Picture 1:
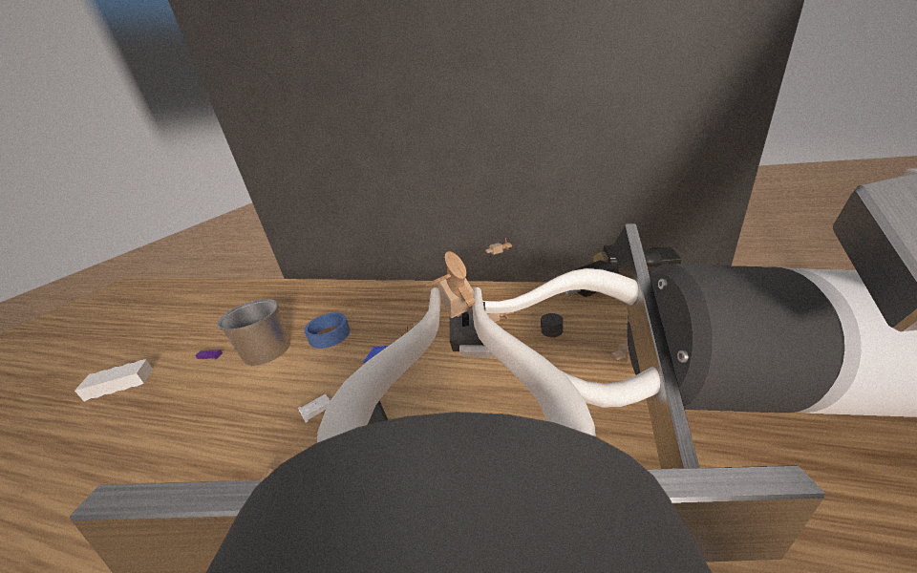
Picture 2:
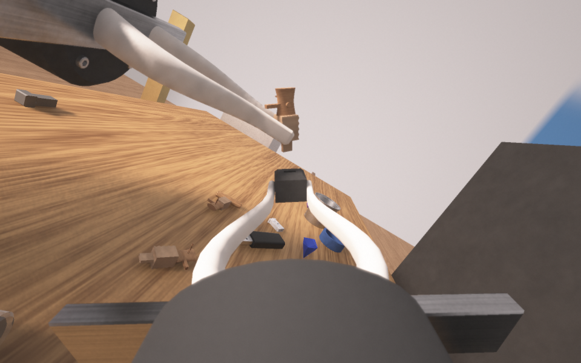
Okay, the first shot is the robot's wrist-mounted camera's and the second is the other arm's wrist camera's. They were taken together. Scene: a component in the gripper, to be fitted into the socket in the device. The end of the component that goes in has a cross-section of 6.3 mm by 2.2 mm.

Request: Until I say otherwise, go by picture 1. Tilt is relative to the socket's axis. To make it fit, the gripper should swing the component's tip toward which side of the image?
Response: Right
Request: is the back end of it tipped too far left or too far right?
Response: right
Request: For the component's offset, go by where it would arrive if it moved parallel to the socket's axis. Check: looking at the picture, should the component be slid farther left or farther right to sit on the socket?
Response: Farther right
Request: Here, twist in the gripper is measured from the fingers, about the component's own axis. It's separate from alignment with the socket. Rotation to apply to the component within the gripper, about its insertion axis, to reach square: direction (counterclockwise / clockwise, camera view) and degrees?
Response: clockwise, 26.8°
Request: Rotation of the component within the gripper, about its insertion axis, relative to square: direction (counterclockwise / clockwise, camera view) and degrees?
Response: counterclockwise, 26.8°
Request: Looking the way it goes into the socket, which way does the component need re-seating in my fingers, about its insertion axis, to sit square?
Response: Clockwise
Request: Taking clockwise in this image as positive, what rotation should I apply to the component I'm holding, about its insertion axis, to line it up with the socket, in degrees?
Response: +26.8°
